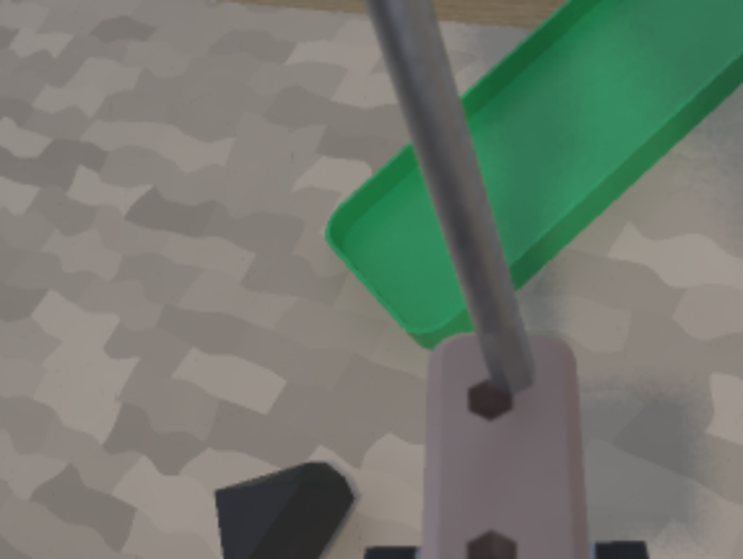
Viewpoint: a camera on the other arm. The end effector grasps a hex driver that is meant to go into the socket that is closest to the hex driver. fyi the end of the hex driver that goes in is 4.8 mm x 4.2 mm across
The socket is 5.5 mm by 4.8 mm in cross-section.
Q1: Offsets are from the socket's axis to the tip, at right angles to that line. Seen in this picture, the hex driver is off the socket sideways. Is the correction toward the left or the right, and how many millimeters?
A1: Toward the left, 2.7 mm
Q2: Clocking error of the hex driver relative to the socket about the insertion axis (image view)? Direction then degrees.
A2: CW 8 deg
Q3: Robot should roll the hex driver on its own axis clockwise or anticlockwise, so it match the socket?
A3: anticlockwise
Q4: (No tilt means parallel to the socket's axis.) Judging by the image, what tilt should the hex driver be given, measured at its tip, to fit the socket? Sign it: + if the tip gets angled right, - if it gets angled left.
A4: -11°
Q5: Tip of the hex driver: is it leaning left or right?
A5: Right.
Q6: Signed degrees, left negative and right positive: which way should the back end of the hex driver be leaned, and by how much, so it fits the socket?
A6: +11°
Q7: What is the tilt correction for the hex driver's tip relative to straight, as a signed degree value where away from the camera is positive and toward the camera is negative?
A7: +4°
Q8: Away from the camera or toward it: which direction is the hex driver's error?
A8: Away from the camera.
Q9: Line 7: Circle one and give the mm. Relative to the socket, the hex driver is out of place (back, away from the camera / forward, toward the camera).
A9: Back, away from the camera, 0.8 mm
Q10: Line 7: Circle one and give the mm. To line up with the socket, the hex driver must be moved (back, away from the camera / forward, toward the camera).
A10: Forward, toward the camera, 0.8 mm
